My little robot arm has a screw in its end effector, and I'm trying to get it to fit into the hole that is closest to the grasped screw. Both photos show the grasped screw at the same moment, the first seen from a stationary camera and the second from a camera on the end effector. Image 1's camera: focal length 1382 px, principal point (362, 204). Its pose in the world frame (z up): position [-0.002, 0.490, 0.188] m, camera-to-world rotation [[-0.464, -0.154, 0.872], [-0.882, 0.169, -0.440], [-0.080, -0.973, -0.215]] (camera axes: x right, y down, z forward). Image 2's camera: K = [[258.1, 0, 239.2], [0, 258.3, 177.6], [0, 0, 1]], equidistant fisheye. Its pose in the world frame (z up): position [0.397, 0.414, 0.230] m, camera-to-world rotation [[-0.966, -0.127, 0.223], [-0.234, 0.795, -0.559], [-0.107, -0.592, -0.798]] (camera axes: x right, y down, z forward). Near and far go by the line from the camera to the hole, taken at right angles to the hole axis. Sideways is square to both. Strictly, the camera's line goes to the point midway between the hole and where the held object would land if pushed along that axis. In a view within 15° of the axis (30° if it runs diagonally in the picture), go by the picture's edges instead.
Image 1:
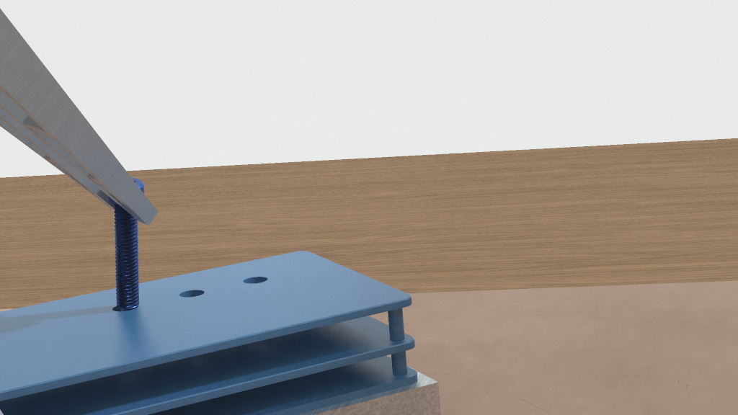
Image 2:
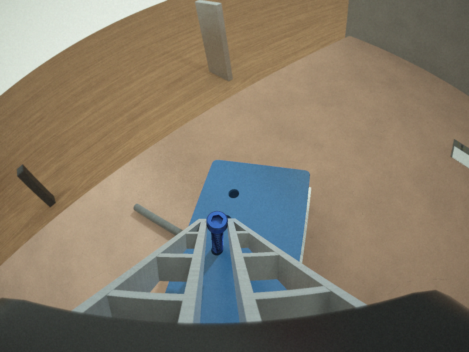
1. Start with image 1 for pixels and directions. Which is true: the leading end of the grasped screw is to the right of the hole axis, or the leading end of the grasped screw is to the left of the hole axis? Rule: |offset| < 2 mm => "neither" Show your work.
Tip at (127, 305), hole at (125, 307)
Gap along the axis ≈ 0.8 mm
Pushed straight in, it lands at (128, 307)
Its miss has a component of 2.7 px to the right
Scale that way ≈ 2.95 px/mm
Offset = 2.7 / 2.95 = 0.9 mm
Answer: neither
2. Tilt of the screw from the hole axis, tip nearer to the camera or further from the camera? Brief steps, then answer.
If it were straight, the screw would be seen about 74° from end-on
It's seen about 66° from end-on
Its upper end leans 74 - 66 = 8° nearer to the camera, so its tip points further from the camera
Answer: Further
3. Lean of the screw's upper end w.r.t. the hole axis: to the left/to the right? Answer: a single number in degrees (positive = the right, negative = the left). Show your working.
Tip at (127, 305)
30 mm back along its center line: (126, 223)
If it were straight, that would be at (117, 220)
The difference has a component of 8.3 px to the right
At about 3.0 px/mm, that's 8.3 / 3.0 = 2.8 mm
Its upper end leans asin(2.8 / 30) = 5° that way, so its tip points to the left
Answer: 5
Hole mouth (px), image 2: (217, 249)
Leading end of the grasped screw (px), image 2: (217, 248)
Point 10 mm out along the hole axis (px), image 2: (214, 244)
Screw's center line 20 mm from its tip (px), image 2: (217, 237)
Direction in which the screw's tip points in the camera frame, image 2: [-0.07, 0.60, 0.80]
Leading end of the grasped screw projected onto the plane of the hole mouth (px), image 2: (217, 248)
